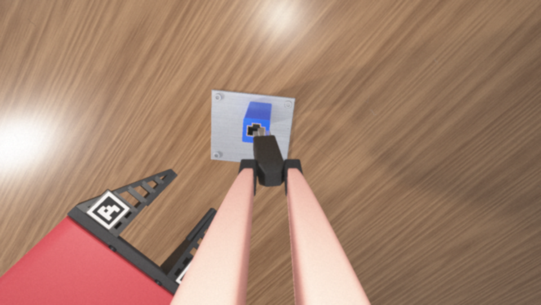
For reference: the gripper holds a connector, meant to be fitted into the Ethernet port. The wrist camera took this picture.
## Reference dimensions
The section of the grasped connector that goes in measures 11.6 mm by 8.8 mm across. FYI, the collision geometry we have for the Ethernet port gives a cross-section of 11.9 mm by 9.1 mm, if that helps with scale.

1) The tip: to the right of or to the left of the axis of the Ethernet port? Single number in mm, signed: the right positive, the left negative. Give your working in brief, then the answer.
Tip at (261, 135), Ethernet port at (255, 131)
Gap along the axis ≈ 7.9 mm
Pushed straight in, it lands at (262, 131)
Its miss has a component of 6.0 px to the right
Scale that way ≈ 1.4 px/mm
Offset = 6.0 / 1.4 = 4.3 mm
Answer: 4.3
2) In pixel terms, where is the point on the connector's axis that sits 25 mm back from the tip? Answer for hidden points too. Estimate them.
(266, 152)
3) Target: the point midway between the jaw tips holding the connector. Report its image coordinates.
(270, 167)
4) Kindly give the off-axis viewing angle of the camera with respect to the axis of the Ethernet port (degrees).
22
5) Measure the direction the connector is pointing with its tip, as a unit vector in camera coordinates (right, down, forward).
[-0.14, -0.49, 0.86]
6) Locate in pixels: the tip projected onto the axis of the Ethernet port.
(254, 135)
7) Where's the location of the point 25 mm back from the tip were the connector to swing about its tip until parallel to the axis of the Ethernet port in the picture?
(258, 150)
